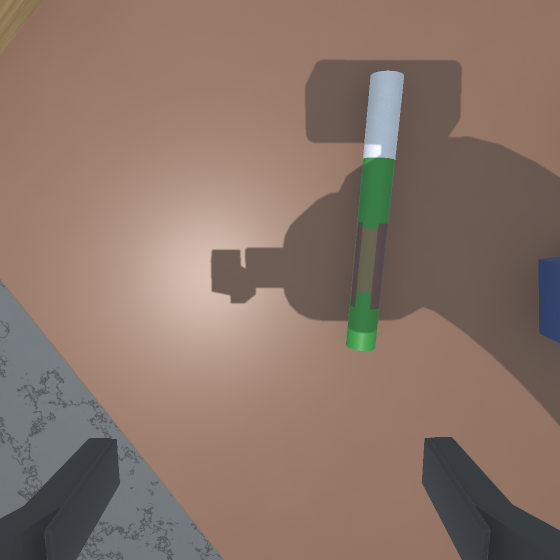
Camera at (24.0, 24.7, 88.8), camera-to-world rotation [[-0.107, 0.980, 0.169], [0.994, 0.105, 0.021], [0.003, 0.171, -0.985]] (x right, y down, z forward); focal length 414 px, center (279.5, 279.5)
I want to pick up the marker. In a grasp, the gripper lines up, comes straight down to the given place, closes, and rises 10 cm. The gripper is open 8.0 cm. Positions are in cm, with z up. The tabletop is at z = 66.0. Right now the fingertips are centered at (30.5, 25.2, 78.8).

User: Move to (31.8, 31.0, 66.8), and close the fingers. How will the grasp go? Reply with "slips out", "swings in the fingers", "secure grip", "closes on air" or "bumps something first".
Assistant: closes on air

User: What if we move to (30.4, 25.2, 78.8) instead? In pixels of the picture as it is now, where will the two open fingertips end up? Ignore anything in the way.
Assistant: (119, 456) and (423, 455)

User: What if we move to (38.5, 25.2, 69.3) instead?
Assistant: (182, 490) and (334, 490)
